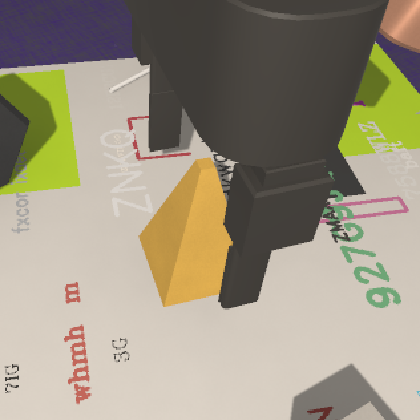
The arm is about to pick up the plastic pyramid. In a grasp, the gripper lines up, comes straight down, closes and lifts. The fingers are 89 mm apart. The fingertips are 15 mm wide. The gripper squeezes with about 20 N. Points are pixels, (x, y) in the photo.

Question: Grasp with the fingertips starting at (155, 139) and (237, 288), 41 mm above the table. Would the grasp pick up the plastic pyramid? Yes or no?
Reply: Yes
